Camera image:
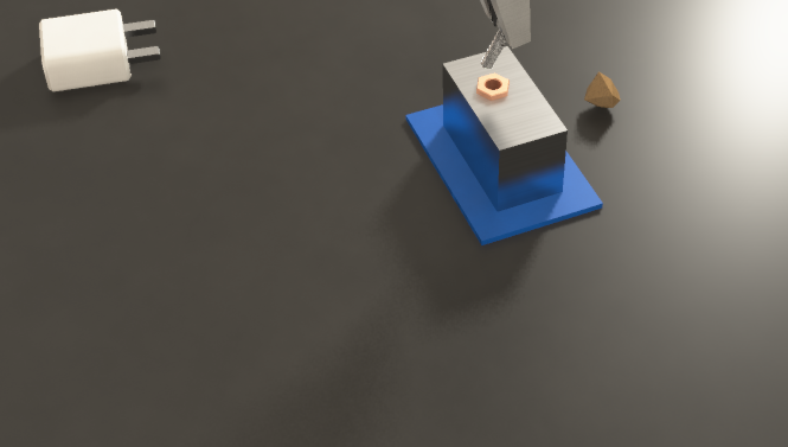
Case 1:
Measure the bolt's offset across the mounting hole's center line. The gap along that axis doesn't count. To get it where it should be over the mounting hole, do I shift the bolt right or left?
right

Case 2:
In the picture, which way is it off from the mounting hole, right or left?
left

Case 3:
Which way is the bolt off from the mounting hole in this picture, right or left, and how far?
Left, 3.3 mm

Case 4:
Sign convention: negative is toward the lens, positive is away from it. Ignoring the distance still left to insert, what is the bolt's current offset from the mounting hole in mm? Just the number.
-2.6

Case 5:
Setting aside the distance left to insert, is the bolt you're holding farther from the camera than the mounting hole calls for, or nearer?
Nearer

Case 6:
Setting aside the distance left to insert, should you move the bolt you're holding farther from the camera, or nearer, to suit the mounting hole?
Farther

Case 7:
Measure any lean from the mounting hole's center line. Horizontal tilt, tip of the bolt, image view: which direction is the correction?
Right

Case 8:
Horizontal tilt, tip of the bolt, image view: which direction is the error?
Left

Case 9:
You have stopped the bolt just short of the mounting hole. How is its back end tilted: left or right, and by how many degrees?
Right, 21°
